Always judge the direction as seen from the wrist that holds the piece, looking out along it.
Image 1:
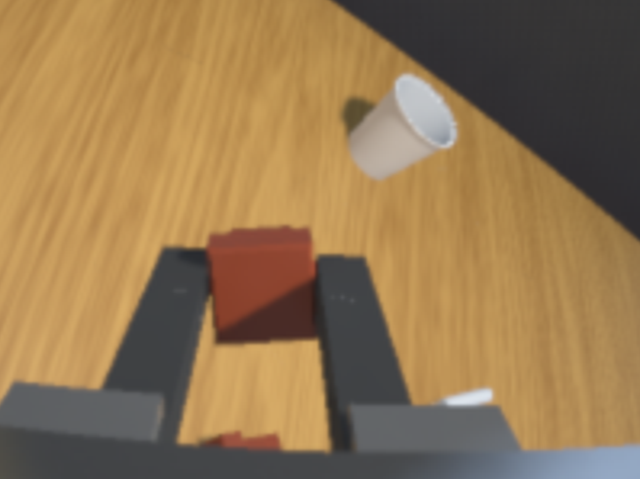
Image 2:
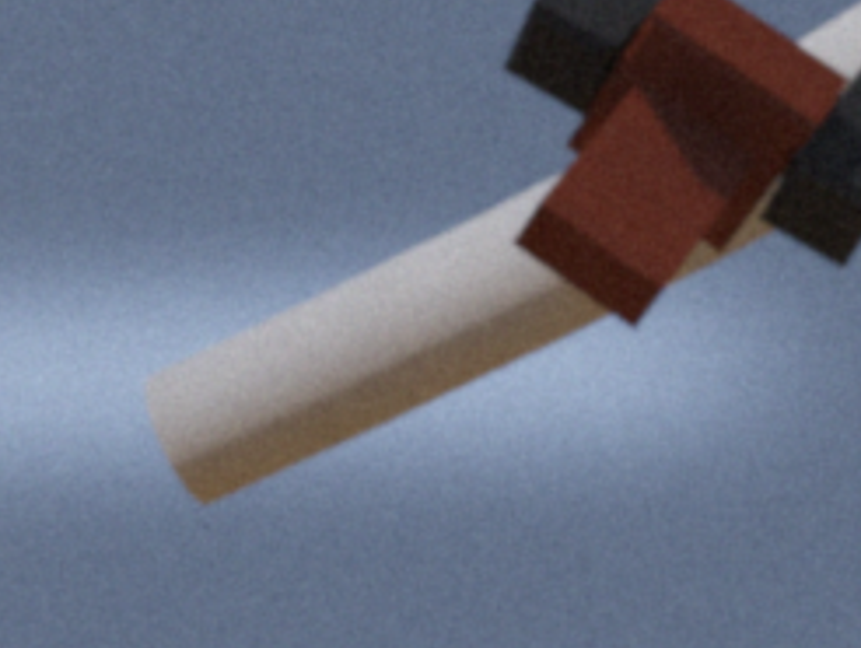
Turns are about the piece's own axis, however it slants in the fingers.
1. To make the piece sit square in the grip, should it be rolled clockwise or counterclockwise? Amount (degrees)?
Clockwise, 6 degrees
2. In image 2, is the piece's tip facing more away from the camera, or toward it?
Toward
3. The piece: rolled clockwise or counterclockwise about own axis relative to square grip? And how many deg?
Counterclockwise, 6 degrees
